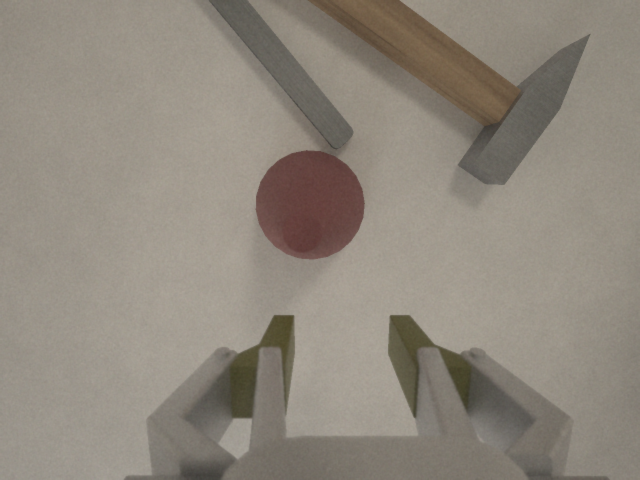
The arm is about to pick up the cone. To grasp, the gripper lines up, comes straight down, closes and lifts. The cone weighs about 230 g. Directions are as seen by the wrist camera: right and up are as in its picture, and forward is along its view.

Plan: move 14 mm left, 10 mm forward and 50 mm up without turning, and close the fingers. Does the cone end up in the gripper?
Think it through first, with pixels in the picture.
Open fingertips: (266, 219) and (354, 219)
Their height above the table: 98 mm
Way in: clear.
The fingers overlap it by 21 mm from their tips.
Width at the pads: 27 mm
Once gripped, the pads press on it about 15° from head-on.
Weight: about 230 g
Center of mass: (308, 211), 3 mm horizontally from the middle of where it's gripped
The pads can hold that.
Answer: Yes

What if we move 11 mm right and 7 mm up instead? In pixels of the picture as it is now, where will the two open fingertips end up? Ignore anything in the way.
(321, 318) and (415, 319)

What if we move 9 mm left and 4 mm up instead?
(274, 325) and (368, 325)

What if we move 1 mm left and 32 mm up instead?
(292, 258) and (386, 258)

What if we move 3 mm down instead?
(294, 342) and (388, 342)
